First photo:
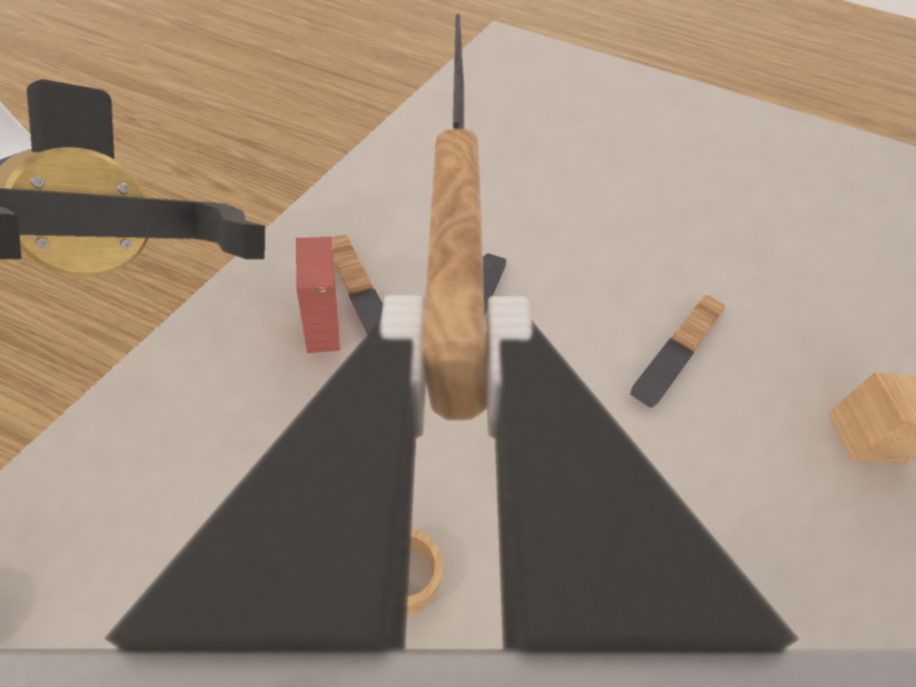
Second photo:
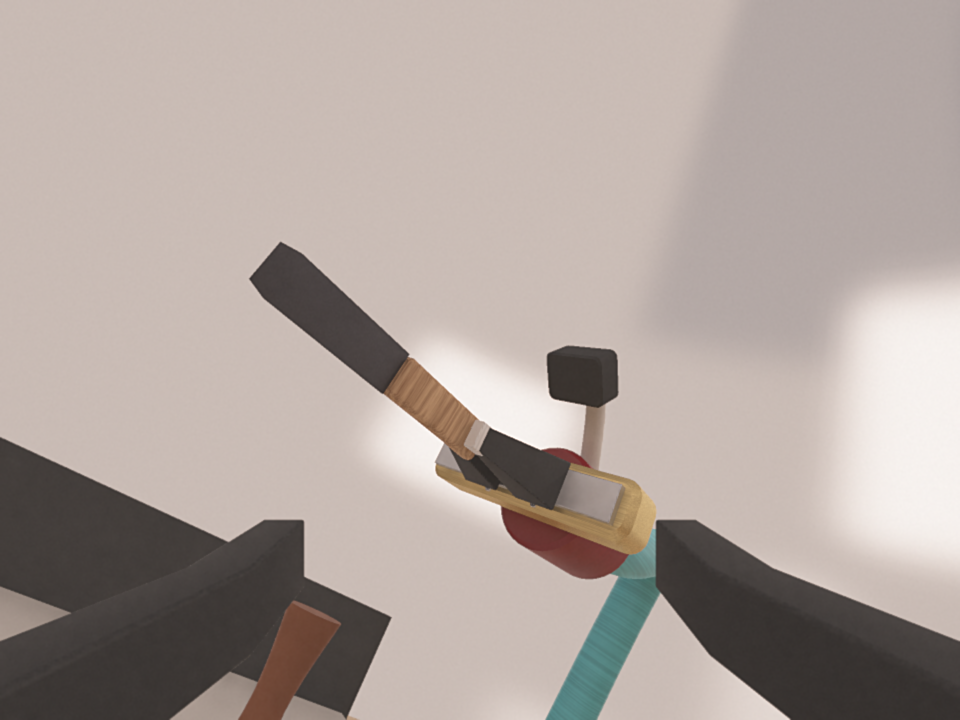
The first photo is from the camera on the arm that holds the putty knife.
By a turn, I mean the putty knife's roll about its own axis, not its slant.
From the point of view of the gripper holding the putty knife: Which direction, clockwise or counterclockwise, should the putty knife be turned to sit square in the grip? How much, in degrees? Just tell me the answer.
4° clockwise

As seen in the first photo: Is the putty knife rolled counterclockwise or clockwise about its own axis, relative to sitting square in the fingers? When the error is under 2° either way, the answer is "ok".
counterclockwise

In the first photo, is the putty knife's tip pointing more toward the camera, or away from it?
away

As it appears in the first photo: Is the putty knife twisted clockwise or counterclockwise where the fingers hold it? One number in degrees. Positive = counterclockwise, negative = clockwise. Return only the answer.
4

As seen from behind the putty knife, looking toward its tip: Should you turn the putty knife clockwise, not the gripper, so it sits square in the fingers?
yes
